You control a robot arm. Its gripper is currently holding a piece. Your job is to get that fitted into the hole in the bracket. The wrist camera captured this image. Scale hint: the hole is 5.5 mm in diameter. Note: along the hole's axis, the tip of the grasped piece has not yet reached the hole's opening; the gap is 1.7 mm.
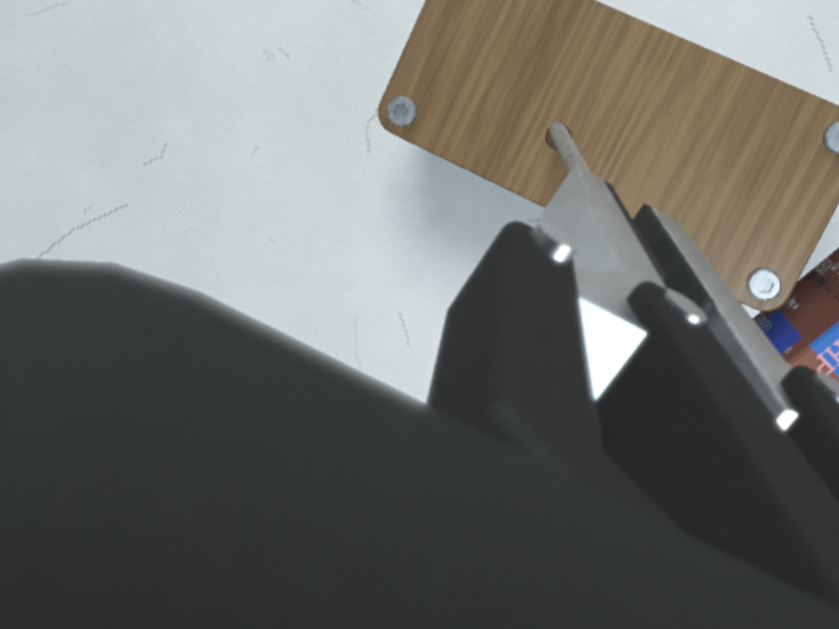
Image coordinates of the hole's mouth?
(558, 136)
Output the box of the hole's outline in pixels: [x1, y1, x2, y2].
[545, 123, 572, 150]
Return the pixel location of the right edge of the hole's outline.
(572, 136)
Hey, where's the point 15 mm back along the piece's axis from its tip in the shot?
(566, 147)
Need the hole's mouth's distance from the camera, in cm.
18.9 cm
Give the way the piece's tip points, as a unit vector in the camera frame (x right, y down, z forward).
[0.00, -0.32, 0.95]
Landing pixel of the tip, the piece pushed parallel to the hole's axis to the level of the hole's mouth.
(554, 123)
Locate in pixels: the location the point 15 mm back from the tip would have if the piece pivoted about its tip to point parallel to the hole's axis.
(548, 125)
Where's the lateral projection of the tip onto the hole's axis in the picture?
(558, 137)
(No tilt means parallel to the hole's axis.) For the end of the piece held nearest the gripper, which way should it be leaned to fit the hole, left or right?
left
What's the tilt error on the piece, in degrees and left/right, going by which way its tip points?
13° left
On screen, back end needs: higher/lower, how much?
Higher, 16°
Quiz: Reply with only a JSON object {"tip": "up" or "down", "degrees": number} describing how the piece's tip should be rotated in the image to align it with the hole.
{"tip": "down", "degrees": 16}
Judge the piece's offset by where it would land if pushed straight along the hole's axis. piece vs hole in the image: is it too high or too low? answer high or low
high
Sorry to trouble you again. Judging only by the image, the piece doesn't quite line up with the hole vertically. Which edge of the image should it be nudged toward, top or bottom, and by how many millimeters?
Bottom, 2.8 mm
